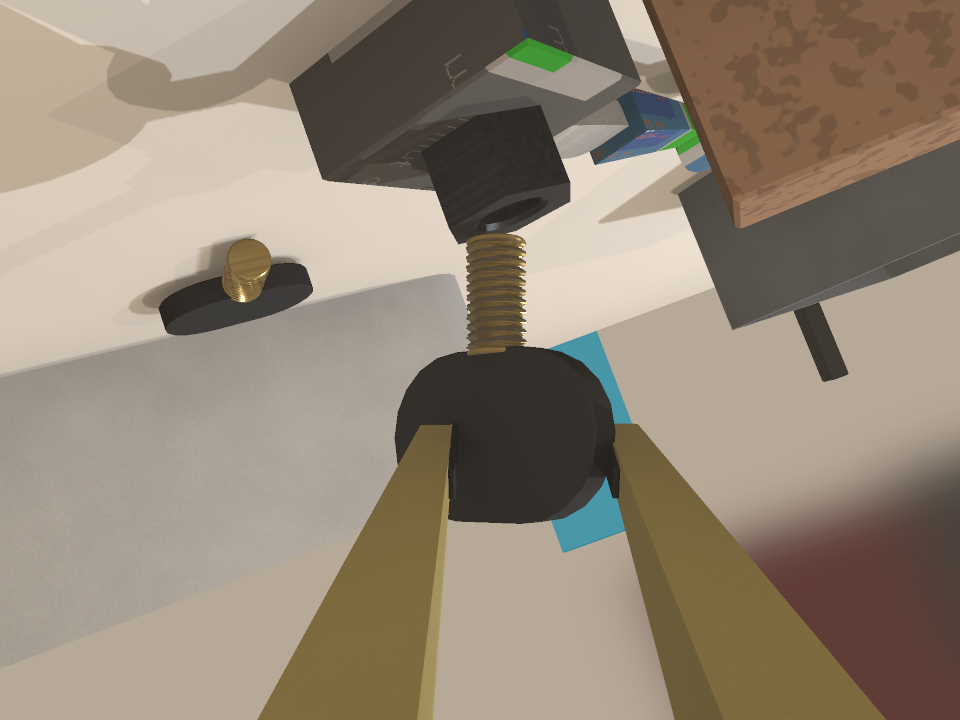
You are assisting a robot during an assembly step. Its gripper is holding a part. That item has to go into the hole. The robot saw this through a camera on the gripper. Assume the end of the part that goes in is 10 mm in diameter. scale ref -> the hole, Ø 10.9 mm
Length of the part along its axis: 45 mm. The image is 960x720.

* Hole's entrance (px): (511, 214)
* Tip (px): (495, 240)
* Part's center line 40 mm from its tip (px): (498, 489)
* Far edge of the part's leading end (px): (498, 247)
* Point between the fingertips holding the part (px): (528, 434)
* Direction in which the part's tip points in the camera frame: [-0.01, -0.99, 0.13]
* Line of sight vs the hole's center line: 76°
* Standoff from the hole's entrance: 2.7 mm
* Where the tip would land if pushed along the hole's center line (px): (490, 225)
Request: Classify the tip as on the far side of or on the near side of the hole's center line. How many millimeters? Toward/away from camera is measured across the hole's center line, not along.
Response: Far side, 1.2 mm
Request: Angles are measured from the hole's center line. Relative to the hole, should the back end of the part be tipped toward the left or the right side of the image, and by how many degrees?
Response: Toward the right side, 19 degrees
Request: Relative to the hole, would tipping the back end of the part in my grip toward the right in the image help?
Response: Yes
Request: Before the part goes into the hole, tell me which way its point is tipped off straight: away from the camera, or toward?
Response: Away
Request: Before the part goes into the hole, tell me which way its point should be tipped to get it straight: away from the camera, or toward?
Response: Toward
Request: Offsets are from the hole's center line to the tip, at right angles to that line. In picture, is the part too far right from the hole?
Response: No
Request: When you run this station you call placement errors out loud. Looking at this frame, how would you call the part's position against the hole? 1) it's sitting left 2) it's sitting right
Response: 1
